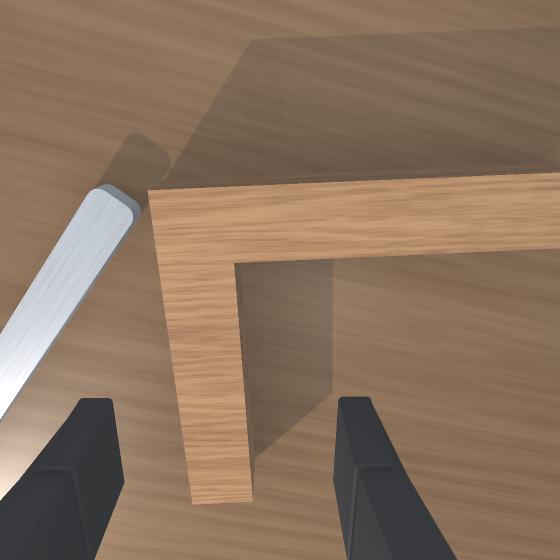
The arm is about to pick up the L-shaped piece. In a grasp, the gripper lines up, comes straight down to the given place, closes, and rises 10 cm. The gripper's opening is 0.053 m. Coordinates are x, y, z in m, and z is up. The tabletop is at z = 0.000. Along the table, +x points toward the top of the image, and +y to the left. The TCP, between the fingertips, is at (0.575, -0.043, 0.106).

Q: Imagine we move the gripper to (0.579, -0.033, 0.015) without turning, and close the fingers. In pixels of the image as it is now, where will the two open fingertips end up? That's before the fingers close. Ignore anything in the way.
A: (162, 290) and (284, 290)

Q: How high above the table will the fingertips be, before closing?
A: 0.015 m

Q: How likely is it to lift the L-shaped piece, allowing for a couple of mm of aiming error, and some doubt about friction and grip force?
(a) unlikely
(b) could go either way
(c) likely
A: c
